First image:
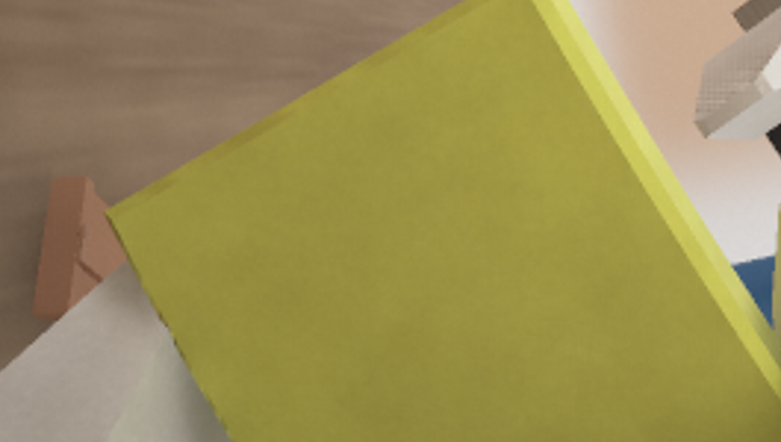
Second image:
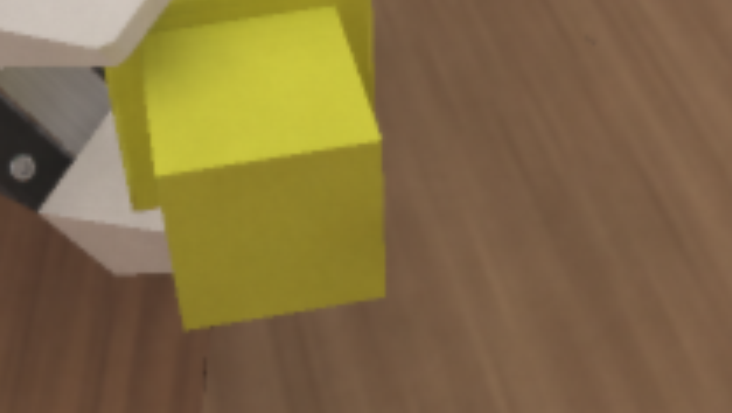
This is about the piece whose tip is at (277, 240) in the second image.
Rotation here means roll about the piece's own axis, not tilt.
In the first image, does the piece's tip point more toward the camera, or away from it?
Away

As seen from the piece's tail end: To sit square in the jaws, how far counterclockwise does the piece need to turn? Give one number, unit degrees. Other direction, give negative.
-31
